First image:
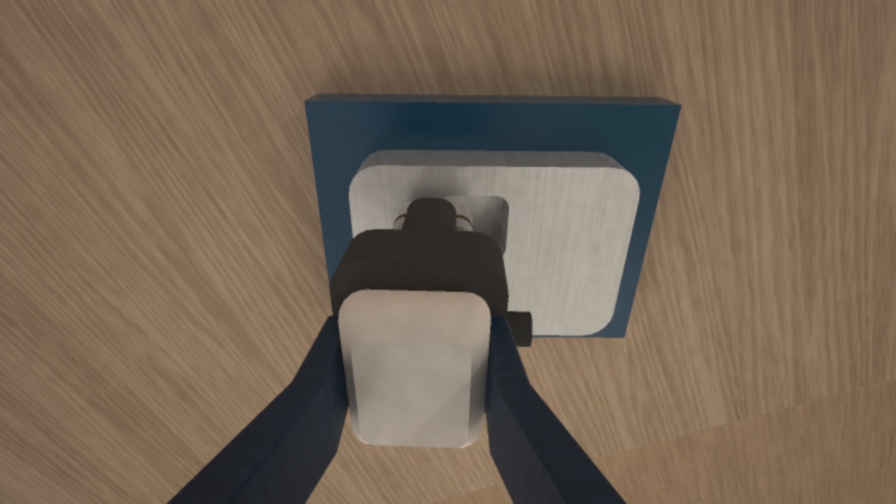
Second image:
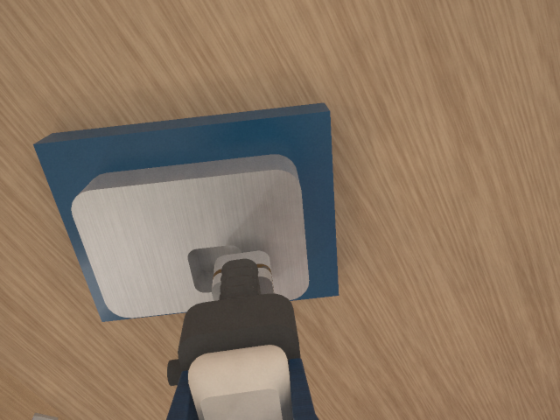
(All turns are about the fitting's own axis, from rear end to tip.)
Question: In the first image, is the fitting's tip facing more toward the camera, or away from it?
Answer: away
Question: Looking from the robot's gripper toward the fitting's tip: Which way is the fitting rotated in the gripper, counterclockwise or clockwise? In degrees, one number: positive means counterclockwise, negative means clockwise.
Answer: 0
